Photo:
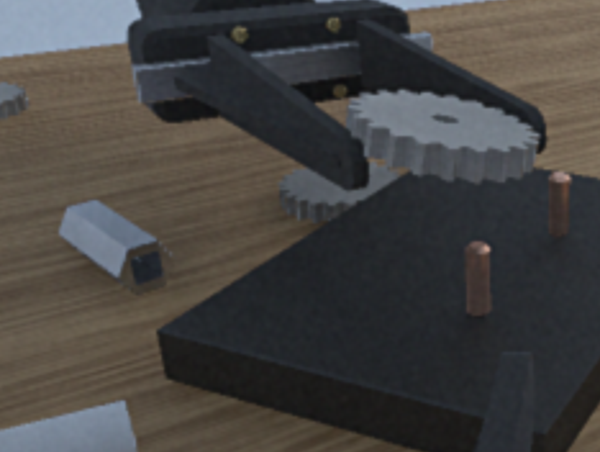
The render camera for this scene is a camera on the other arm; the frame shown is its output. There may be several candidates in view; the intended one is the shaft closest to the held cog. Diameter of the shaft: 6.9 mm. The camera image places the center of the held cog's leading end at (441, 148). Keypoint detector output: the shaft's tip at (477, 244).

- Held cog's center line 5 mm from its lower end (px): (443, 130)
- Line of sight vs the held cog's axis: 73°
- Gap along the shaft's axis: 28.7 mm
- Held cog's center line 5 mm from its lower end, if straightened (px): (440, 130)
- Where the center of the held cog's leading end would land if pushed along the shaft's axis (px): (444, 246)
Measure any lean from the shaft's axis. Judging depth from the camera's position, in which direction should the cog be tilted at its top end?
Toward the camera's position
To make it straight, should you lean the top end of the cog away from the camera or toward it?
toward
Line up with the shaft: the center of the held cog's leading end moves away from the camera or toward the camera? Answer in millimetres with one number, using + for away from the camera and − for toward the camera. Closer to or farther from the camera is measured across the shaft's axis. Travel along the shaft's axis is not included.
0.7
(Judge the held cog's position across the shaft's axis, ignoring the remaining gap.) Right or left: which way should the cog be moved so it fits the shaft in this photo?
right
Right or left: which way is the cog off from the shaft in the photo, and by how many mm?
Left, 9.1 mm
